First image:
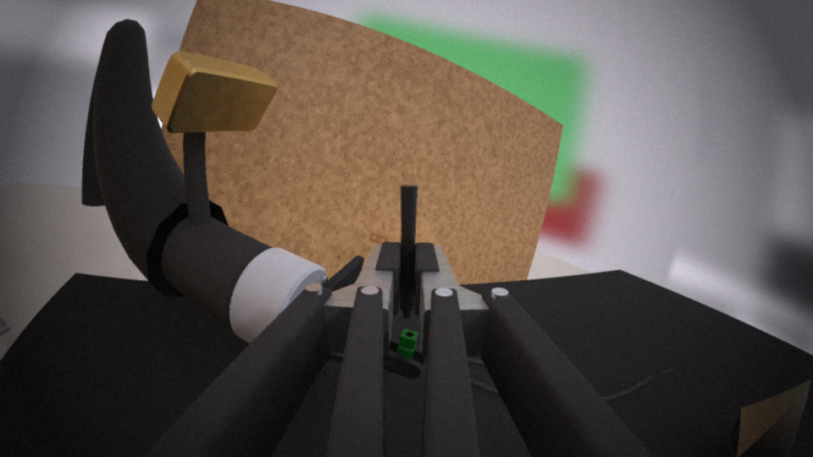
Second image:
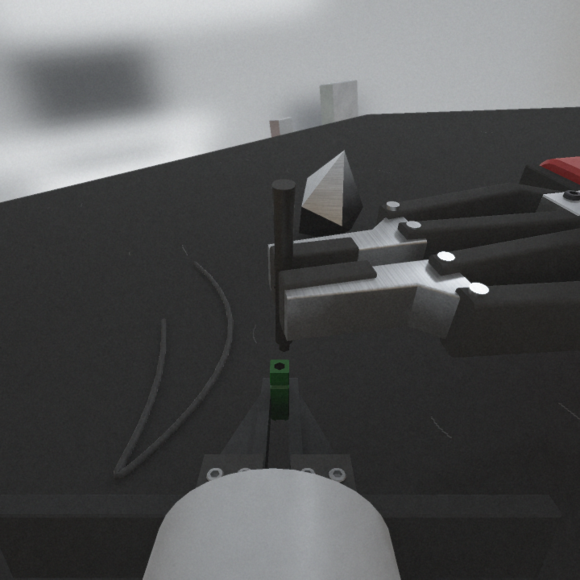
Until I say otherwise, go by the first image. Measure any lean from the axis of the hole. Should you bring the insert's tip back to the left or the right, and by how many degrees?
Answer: The left, 9°

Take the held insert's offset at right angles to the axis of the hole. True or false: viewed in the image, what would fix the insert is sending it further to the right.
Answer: True

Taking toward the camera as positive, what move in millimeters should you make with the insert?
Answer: -1 mm

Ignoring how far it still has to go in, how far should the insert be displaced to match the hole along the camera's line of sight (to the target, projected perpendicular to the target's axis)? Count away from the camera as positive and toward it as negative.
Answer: +1 mm
